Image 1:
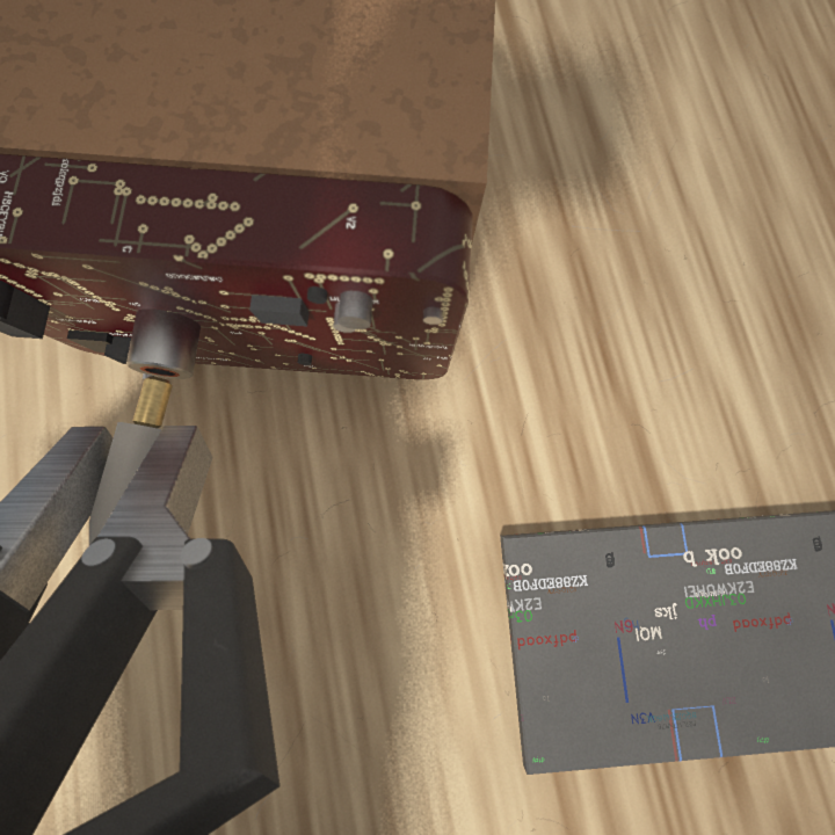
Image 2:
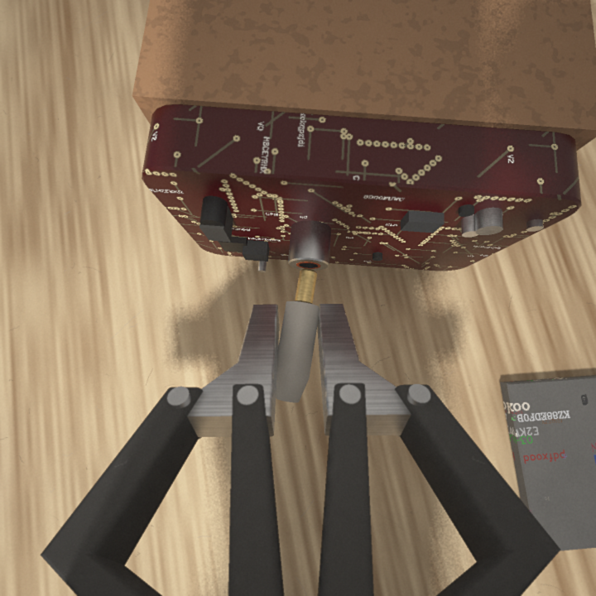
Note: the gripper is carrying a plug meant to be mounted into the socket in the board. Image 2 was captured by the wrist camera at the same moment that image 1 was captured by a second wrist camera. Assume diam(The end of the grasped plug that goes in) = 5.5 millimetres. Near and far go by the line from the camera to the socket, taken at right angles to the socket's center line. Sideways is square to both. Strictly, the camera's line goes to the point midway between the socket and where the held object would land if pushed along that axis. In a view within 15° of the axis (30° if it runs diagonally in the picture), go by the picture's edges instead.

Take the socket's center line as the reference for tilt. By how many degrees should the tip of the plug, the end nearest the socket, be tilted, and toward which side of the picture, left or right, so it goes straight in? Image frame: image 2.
5.4° to the left
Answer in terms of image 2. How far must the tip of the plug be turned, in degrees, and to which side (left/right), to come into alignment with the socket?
5.4 degrees, left
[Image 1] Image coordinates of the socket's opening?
[160, 371]
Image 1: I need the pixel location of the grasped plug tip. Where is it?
[159, 378]
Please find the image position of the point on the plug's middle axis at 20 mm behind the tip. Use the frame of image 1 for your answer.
[134, 468]
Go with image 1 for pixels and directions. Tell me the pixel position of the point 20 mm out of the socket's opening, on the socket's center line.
[144, 461]
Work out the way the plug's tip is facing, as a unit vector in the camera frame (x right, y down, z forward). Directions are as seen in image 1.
[0.16, -0.97, 0.17]
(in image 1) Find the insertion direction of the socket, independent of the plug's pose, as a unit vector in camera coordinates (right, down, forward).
[0.07, -0.98, 0.17]
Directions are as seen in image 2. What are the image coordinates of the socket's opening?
[308, 265]
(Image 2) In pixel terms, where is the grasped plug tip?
[308, 270]
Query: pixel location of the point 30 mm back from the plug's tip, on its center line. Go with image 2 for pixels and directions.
[292, 368]
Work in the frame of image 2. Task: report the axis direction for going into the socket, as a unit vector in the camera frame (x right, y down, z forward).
[0.07, -0.98, 0.17]
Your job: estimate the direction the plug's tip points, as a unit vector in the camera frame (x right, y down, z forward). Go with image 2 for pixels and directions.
[0.16, -0.97, 0.17]
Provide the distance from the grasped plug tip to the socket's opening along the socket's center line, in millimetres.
1.6 mm
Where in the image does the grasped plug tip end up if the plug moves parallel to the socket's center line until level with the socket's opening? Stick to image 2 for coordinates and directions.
[309, 265]
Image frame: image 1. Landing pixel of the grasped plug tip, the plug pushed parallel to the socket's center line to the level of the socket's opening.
[161, 371]
